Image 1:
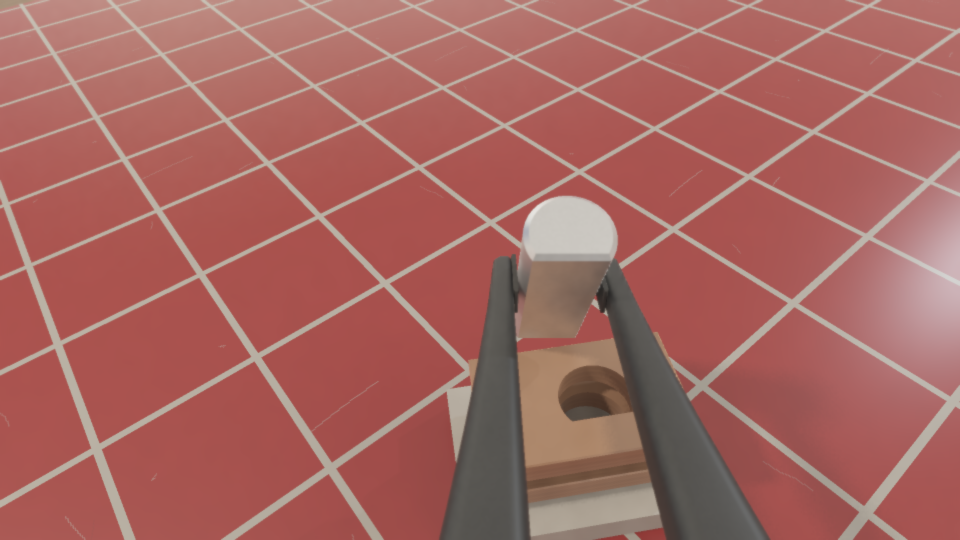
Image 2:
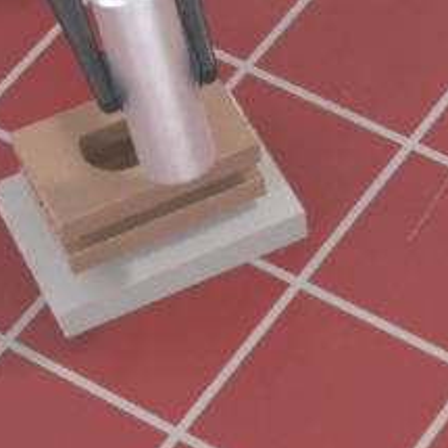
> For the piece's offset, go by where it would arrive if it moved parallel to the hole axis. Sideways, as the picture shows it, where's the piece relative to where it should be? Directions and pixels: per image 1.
Too far left

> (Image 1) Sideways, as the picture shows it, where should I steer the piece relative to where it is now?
Further right

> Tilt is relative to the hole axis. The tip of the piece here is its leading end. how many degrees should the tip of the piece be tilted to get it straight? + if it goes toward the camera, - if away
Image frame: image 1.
+19°

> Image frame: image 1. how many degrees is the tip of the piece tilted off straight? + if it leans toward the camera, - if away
-19°

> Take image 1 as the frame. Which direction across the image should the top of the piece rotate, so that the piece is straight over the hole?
Left

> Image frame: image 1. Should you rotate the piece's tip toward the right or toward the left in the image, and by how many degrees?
Toward the right, 6°

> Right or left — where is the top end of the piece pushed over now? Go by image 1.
It is pushed over to the right.

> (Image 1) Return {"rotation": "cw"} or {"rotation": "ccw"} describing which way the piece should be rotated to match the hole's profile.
{"rotation": "ccw"}

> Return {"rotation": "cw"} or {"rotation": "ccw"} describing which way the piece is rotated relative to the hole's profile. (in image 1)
{"rotation": "cw"}

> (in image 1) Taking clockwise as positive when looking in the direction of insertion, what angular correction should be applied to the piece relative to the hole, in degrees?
-9°

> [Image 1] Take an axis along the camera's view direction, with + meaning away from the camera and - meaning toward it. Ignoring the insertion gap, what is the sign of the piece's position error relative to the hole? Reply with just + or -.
+

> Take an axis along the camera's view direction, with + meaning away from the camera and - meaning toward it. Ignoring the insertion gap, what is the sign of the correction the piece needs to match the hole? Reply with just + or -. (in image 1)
-

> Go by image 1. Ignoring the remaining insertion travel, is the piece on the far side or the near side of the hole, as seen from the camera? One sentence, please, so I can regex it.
It is on the far side.
